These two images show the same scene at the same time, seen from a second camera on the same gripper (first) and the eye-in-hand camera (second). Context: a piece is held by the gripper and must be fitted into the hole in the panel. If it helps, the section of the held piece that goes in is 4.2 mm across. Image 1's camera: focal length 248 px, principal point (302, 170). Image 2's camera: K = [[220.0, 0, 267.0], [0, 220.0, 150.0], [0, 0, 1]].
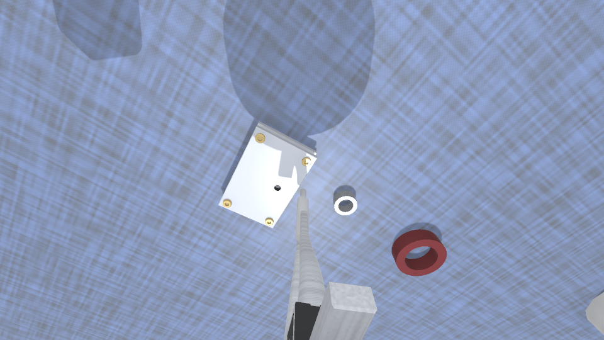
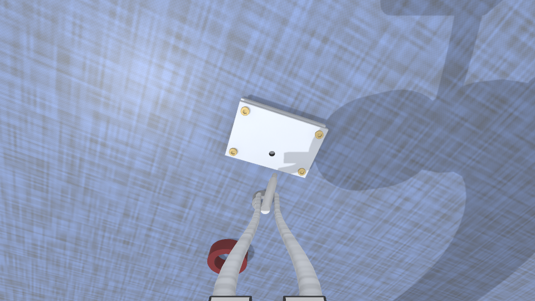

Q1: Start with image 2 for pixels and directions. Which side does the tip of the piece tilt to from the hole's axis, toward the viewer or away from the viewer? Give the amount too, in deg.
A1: 0°

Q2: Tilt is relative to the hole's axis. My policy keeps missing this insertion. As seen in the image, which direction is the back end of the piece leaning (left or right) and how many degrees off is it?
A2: Left, 11 degrees

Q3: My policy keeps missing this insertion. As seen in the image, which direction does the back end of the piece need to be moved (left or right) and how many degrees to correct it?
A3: Right, 11 degrees

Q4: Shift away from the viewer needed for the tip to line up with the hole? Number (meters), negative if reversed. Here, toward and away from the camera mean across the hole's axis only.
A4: -0.0184

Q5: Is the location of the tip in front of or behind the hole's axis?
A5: behind

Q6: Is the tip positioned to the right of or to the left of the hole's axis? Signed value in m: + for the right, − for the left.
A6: 0.0015
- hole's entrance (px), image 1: (277, 187)
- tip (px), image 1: (303, 190)
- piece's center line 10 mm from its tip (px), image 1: (302, 200)
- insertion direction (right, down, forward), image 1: [0.00, -0.44, 0.90]
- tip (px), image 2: (274, 174)
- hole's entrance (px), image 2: (271, 153)
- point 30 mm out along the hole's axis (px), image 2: (272, 174)
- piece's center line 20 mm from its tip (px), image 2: (270, 189)
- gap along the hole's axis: 0.0024 m
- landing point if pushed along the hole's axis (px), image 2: (274, 173)
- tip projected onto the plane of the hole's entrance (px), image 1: (303, 189)
